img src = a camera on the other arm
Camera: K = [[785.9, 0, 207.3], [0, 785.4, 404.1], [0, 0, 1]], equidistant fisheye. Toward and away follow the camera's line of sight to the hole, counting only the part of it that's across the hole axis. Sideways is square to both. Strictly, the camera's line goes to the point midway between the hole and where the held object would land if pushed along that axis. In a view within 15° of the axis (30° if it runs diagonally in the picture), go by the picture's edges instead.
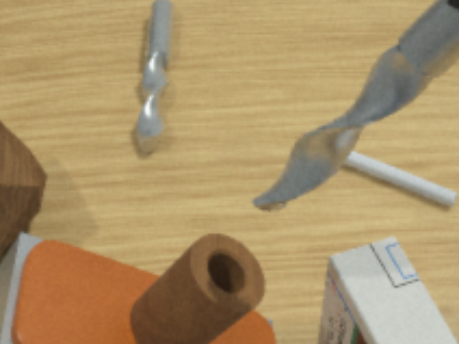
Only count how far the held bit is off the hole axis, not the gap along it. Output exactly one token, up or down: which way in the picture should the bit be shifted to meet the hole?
down
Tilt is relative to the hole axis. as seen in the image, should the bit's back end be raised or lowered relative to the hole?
it should be lowered.
